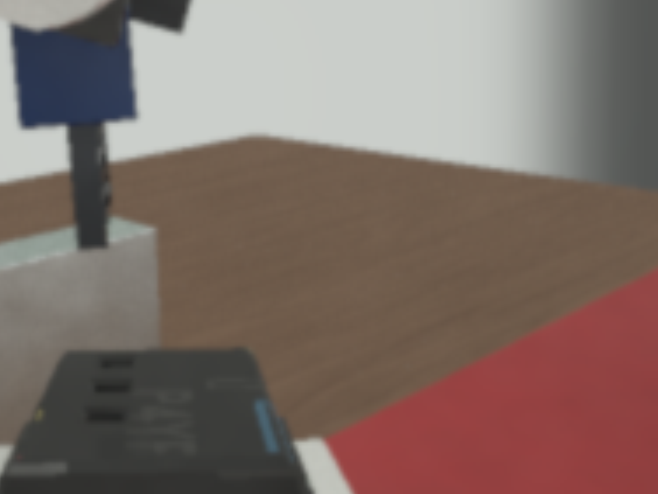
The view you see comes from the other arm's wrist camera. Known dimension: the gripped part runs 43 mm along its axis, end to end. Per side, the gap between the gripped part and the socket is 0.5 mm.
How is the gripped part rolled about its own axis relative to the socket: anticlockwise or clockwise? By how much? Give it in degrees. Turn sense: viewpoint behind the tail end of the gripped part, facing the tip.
anticlockwise, 2°
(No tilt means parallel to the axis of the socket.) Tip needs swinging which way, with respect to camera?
Toward the camera.
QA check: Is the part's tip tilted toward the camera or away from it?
The tip is tilted 6° away from the camera.
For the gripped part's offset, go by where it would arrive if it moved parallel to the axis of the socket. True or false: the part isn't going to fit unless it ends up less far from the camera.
False
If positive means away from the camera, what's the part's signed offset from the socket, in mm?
-3.4 mm
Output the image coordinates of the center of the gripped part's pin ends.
(96, 222)
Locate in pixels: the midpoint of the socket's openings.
(111, 385)
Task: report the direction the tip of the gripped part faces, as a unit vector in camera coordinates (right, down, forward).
[0.08, 0.99, 0.08]
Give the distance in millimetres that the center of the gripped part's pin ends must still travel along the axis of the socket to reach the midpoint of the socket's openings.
22.0 mm
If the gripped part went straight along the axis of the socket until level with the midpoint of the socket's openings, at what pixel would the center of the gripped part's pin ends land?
(100, 393)
